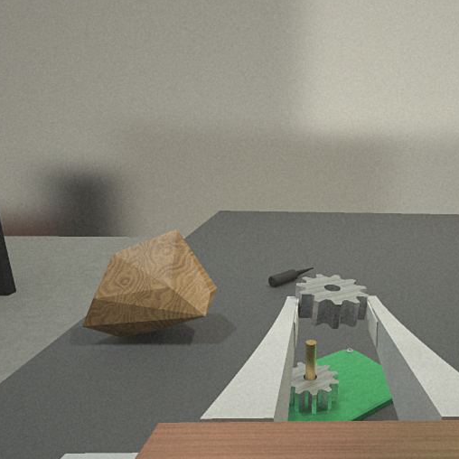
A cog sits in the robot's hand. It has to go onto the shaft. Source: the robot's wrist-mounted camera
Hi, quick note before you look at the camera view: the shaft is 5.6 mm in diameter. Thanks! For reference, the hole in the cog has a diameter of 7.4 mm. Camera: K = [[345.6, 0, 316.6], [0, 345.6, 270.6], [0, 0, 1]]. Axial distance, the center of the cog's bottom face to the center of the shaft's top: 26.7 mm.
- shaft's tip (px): [311, 342]
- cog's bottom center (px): [329, 310]
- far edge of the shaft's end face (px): [311, 339]
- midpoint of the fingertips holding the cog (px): [331, 305]
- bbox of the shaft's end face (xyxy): [305, 339, 316, 344]
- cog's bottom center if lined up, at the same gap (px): [312, 294]
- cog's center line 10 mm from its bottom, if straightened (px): [330, 289]
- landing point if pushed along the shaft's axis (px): [327, 362]
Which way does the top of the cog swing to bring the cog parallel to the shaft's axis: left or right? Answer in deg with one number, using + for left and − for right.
4
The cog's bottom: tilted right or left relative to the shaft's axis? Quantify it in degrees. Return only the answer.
left, 4°
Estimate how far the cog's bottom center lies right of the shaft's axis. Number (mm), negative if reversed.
8.4
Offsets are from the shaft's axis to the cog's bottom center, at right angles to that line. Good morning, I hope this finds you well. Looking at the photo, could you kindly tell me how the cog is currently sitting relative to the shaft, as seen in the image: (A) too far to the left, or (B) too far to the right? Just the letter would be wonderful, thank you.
B
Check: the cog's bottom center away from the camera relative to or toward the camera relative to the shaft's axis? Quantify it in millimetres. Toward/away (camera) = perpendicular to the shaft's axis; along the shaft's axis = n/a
toward, 19.4 mm
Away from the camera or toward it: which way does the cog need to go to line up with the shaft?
away
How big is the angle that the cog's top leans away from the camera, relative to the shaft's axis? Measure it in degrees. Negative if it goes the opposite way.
-5
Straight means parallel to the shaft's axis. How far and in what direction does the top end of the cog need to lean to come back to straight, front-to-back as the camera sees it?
5° away from the camera
